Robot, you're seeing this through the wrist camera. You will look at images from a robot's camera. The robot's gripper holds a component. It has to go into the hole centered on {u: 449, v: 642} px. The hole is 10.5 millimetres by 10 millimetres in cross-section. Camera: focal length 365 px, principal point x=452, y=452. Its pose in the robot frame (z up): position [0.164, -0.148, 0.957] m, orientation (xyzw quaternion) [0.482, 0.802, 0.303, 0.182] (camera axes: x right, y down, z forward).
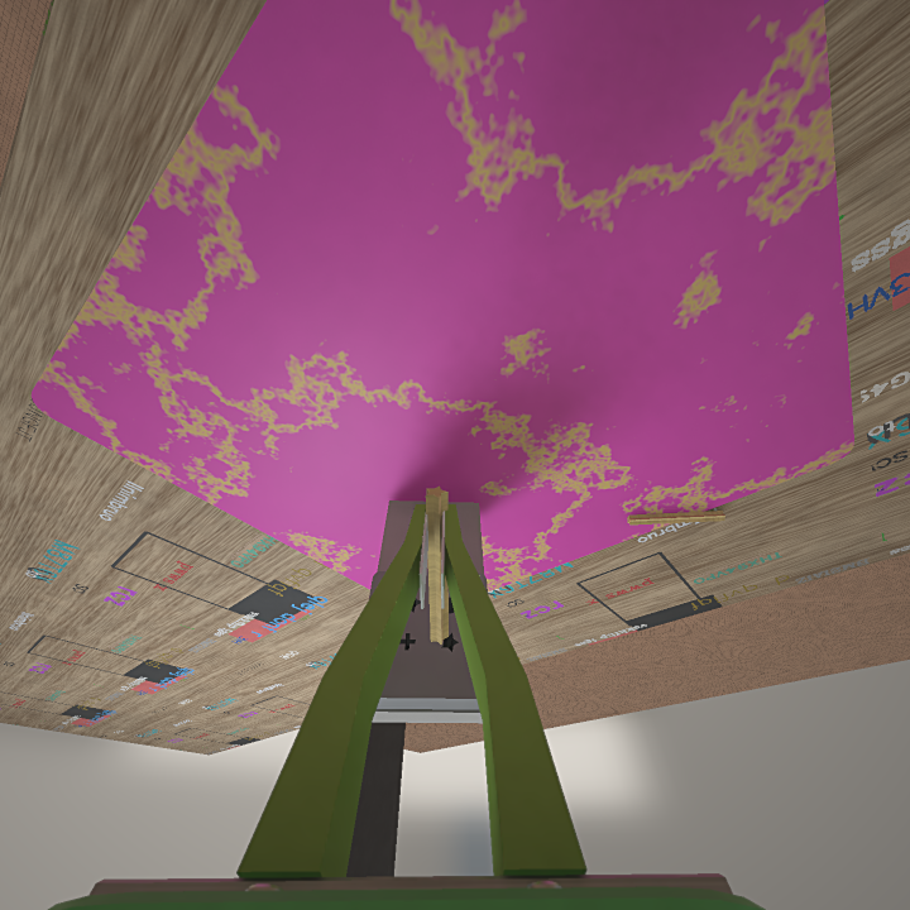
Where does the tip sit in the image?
x=438, y=637
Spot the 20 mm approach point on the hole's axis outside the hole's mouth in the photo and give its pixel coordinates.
x=450, y=626
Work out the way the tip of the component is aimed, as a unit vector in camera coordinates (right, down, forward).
[0.00, 0.90, 0.43]
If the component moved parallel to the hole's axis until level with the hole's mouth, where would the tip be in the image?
x=437, y=666
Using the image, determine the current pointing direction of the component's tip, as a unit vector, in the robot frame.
[0.85, 0.45, 0.27]
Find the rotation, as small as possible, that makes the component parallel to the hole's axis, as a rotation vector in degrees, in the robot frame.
[-7, 14, -2]
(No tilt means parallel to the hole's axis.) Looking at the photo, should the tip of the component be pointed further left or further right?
It should be pointed further left.
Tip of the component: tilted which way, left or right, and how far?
3° to the right
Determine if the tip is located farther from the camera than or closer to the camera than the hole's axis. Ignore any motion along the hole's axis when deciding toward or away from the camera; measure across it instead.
closer
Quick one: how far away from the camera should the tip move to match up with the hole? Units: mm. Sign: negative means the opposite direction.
13.2
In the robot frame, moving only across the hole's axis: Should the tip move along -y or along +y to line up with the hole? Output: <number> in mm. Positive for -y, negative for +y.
-5.6
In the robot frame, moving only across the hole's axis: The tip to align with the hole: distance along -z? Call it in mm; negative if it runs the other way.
12.9
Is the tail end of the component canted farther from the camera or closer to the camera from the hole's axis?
farther
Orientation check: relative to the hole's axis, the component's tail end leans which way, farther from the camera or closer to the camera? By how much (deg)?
farther, 16°
